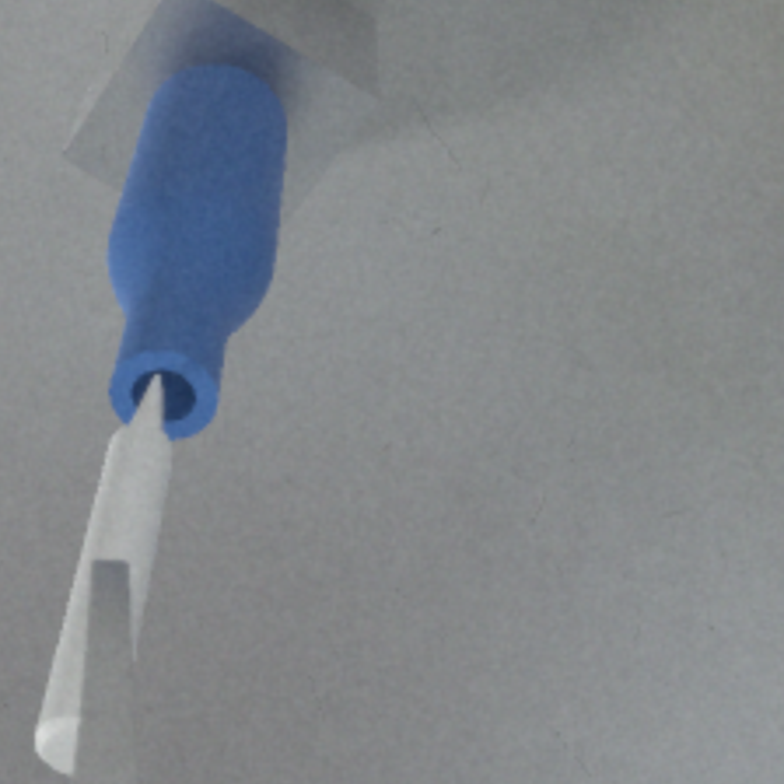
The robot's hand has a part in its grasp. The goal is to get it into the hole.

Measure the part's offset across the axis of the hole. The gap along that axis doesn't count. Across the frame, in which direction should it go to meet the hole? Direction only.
right

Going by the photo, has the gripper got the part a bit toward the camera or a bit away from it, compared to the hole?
A bit toward the camera, 3.2 mm.

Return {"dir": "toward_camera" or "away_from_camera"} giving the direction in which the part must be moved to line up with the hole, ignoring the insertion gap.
{"dir": "away_from_camera"}
